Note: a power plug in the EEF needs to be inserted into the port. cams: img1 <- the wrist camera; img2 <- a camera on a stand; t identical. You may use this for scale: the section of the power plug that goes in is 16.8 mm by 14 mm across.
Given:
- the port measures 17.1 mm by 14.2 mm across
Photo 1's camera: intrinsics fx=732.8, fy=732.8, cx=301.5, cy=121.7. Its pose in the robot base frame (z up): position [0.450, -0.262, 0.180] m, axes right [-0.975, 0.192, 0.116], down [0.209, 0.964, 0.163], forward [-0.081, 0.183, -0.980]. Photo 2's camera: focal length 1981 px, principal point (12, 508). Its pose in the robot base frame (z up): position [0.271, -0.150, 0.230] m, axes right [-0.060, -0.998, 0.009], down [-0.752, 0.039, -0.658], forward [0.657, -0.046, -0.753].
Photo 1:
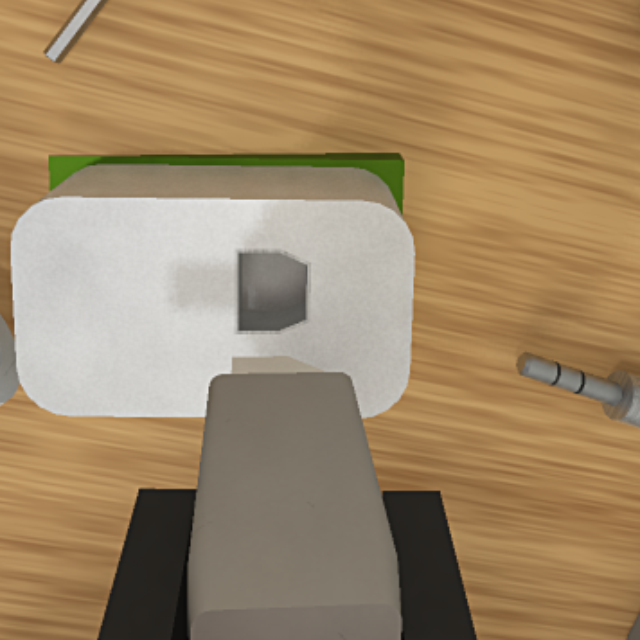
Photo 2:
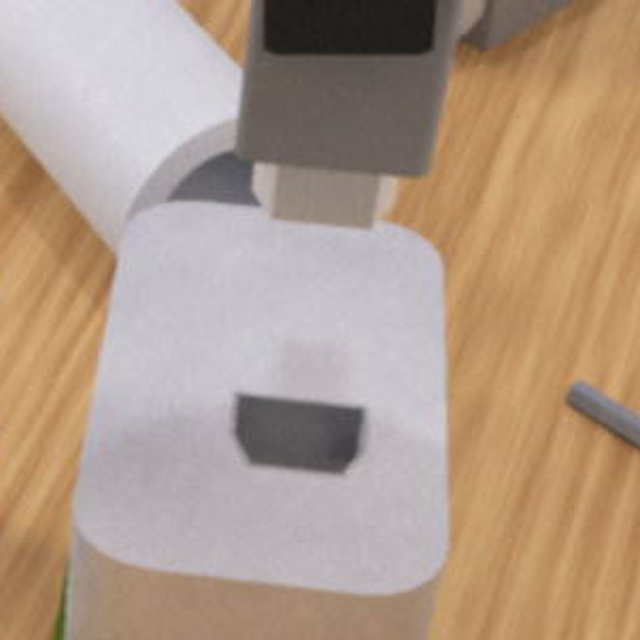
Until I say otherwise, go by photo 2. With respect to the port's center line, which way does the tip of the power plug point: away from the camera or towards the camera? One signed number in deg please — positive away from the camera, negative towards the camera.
3.2
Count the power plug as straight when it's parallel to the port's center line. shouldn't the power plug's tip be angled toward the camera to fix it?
yes
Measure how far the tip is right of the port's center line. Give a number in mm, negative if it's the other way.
-1.8
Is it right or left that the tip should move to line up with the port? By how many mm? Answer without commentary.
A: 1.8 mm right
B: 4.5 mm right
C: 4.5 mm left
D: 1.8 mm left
A
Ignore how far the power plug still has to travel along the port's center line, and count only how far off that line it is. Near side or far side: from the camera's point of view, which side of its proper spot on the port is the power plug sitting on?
Near side
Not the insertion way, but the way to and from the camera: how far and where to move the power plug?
2.3 mm farther from the camera
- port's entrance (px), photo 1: (272, 292)
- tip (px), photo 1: (278, 406)
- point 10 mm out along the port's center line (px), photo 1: (270, 312)
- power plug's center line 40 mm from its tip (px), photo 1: (291, 626)
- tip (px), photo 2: (322, 190)
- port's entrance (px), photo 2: (298, 435)
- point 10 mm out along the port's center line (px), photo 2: (308, 377)
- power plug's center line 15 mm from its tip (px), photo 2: (339, 84)
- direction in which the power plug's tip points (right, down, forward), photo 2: [-0.02, 0.70, 0.72]
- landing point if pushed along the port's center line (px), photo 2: (283, 443)
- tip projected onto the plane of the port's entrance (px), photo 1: (282, 301)
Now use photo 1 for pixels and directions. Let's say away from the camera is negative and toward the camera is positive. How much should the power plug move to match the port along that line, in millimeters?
+1.8 mm
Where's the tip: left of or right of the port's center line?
right
